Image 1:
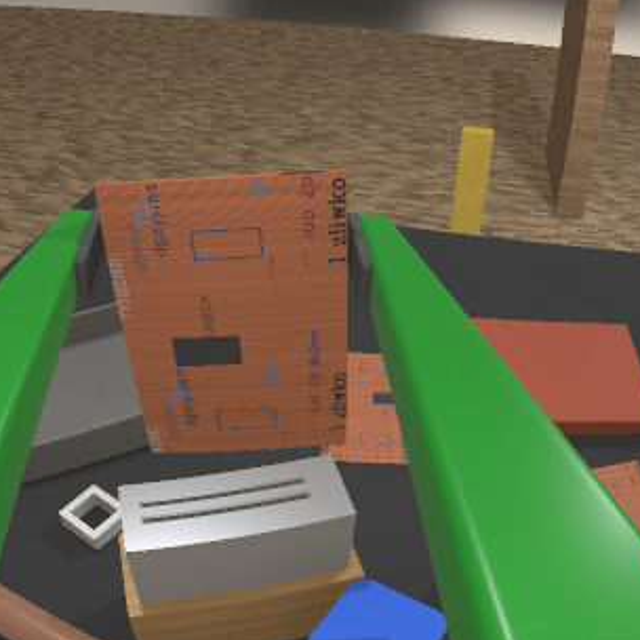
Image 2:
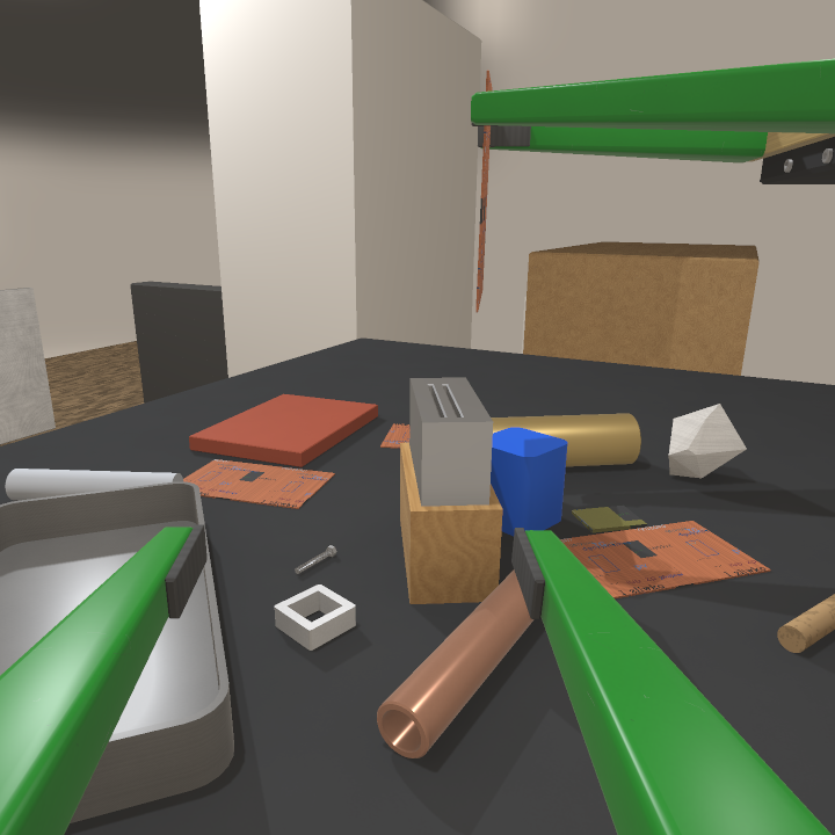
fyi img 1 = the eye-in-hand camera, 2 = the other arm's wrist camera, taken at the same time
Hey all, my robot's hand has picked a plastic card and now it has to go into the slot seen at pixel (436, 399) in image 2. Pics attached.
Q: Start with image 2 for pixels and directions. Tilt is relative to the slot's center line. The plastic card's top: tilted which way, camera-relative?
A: Toward the camera.

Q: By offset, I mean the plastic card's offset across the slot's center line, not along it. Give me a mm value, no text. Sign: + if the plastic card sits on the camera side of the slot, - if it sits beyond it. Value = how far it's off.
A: -8

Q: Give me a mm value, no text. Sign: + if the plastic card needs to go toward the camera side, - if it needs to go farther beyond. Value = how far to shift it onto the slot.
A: 8

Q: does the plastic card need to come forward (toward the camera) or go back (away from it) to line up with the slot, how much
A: forward, 8 mm

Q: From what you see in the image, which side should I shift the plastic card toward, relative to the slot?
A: The left
